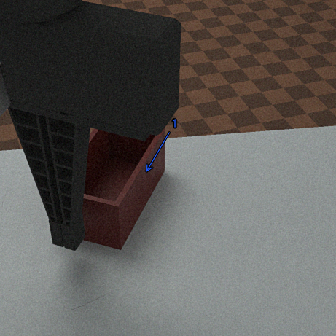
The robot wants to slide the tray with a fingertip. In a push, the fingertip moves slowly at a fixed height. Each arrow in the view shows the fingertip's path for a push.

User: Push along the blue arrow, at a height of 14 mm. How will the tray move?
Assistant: It slides, and turns clockwise by about 10° (seen from above).

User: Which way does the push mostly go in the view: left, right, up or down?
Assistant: down

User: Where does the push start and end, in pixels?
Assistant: From (169, 132) to (146, 171)
